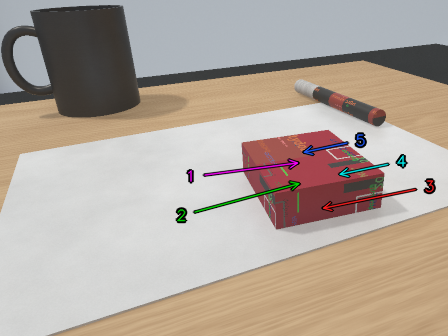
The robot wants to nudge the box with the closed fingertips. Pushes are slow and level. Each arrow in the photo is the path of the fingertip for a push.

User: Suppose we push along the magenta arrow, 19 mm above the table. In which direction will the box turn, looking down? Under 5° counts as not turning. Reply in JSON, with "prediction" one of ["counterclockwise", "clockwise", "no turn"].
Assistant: {"prediction": "no turn"}
